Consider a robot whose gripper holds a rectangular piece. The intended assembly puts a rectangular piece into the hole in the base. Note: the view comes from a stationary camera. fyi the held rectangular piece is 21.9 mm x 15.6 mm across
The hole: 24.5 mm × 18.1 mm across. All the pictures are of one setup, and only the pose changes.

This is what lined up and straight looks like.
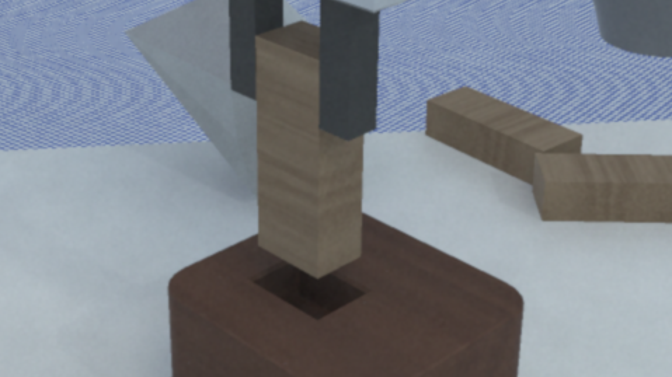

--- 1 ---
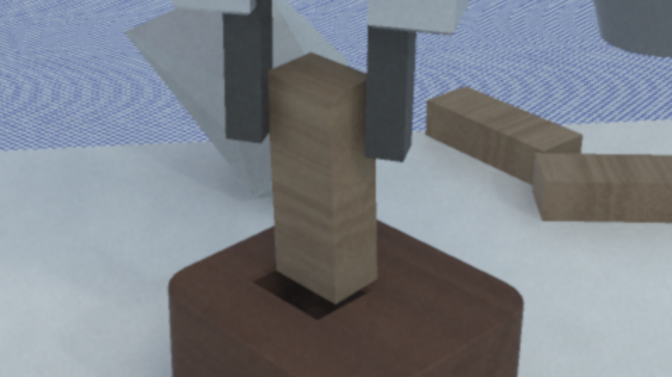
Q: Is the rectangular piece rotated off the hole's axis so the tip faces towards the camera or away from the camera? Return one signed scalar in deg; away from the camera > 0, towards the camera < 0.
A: 2
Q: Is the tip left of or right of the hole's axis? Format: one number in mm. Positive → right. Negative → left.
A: 5
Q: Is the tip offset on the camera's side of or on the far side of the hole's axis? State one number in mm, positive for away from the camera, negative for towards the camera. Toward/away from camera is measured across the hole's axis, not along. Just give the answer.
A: 4
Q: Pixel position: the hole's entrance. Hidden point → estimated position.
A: [308, 284]
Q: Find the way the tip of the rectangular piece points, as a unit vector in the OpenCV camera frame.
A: [0.07, 0.90, 0.44]

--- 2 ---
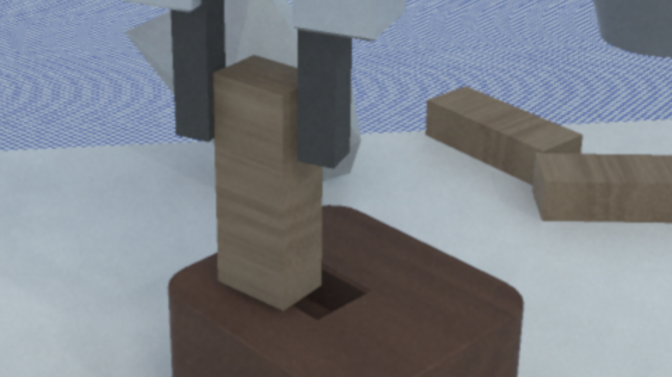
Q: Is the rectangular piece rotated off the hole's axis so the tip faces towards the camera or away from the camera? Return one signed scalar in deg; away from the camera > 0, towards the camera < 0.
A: 0
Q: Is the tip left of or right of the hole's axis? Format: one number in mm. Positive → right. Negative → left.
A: -10
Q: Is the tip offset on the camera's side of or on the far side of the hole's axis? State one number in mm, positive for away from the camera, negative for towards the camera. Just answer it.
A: -3
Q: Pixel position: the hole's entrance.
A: [308, 284]
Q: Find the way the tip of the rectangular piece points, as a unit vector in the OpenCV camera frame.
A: [0.03, 0.92, 0.40]

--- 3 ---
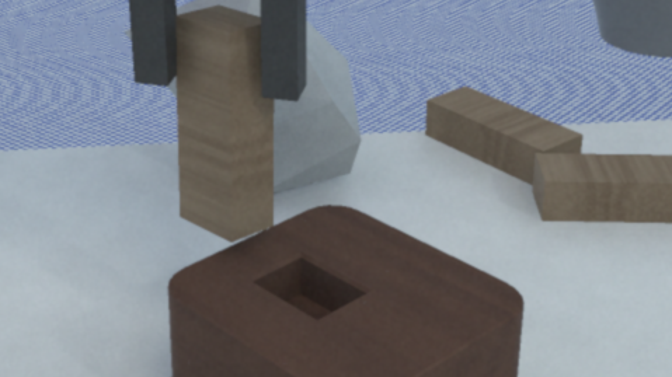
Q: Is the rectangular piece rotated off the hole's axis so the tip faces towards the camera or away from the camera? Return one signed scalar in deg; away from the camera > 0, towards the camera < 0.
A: -4
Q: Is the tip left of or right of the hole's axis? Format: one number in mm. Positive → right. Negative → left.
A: -22
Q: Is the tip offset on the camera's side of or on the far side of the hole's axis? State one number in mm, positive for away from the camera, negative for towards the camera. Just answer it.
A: 23
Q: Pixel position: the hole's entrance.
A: [308, 284]
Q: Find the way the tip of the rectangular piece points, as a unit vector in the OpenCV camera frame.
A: [0.02, 0.94, 0.33]
